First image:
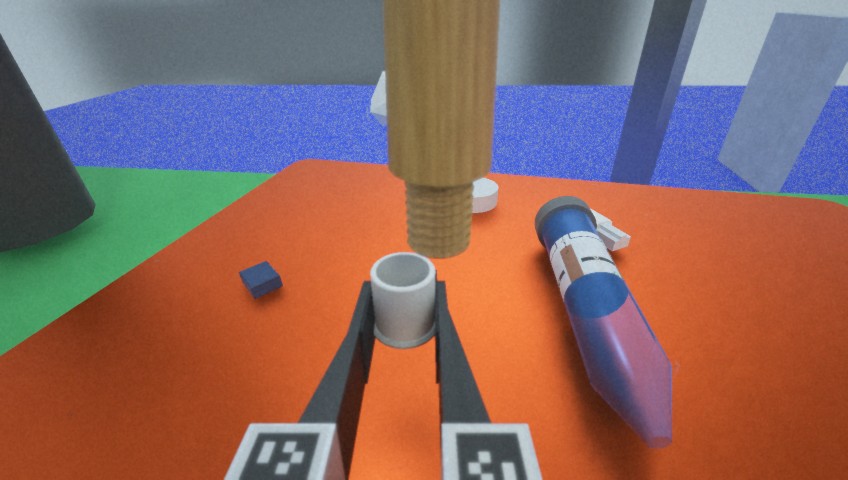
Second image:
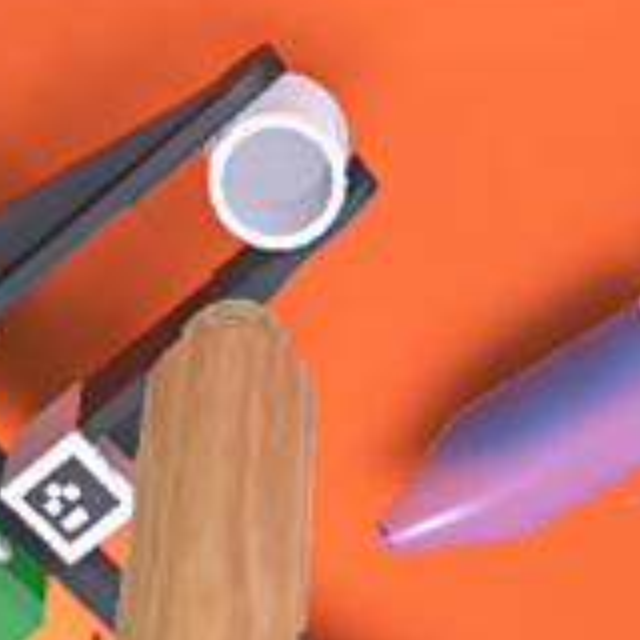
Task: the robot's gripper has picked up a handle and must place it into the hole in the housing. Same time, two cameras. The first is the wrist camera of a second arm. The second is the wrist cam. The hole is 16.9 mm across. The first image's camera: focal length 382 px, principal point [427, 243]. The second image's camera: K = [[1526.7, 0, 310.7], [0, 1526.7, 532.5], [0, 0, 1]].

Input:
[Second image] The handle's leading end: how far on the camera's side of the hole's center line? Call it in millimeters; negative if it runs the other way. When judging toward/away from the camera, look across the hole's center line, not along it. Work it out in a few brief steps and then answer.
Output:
The second image: tip at [236, 349], hole at [277, 183]
The first image: tip at [438, 241], hole at [402, 269]
Let g be the gap along the axis, d the offset away from the second image's camera, and s the offset to the right in the second image
s ≈ -5.2 mm
In the second image it looks 23.1 mm out along the axis: 0.26 g + 0.96 d + 0.04 s = 23.1
In the first image it looks 6.4 mm out along the axis: 0.8 g - 0.43 d + 0.42 s = 6.4
Solving: g = 20.8 mm, d = 18.7 mm
So: -18.7
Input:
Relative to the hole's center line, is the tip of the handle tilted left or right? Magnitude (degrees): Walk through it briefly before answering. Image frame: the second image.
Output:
Tip at [236, 349]
50 mm back along its center line: [221, 511]
If it were straight, that would be at [226, 511]
The difference has a component of 5.2 px left
At about 8.83 px/mm, that's 5.2 / 8.83 = 0.6 mm
Its back end leans asin(0.6 / 50) = 1° that way, so its tip points right
So: 1° right
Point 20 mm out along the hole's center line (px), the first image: [400, 213]
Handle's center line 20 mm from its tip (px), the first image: [439, 165]
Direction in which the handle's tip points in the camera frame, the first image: [0.01, 0.83, 0.55]
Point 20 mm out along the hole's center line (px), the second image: [277, 222]
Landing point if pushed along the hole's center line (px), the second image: [239, 300]
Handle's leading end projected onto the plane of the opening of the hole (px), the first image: [437, 304]
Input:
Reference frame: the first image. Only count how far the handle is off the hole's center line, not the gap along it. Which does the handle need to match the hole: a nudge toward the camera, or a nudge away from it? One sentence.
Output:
It needs a nudge away from the camera.
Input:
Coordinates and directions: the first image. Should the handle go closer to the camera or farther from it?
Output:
Farther
